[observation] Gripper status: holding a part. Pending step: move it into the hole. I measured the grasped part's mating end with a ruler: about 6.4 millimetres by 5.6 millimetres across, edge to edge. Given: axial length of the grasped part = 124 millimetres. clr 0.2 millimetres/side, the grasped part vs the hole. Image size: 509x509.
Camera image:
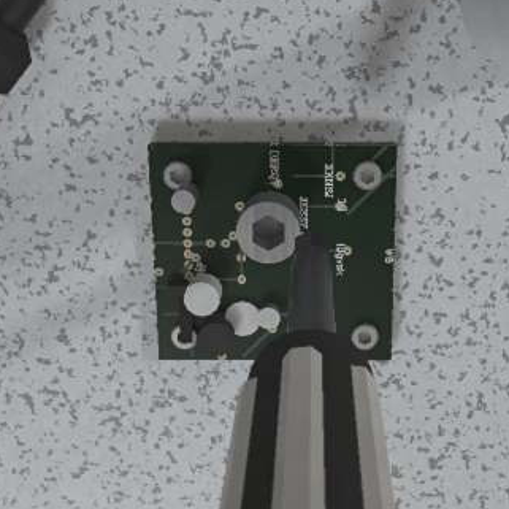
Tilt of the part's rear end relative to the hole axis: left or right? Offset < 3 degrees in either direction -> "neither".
neither
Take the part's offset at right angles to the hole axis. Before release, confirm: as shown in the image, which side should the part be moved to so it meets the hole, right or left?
Left
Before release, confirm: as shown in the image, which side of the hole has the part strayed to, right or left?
Right
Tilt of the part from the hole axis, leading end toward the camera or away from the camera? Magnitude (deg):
Toward, 1 degree
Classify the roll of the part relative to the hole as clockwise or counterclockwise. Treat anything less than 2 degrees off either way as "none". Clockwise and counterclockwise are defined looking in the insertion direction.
none
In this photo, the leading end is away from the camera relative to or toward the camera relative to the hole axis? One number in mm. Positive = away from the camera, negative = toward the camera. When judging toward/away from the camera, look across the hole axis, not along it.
-2
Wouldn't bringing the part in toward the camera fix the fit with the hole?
No
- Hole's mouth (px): x=268, y=233
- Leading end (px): x=311, y=246
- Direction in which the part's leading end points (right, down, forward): [0.00, -0.33, 0.94]
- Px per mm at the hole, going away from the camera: 5.3
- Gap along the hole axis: 12 mm
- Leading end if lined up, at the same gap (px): x=264, y=251
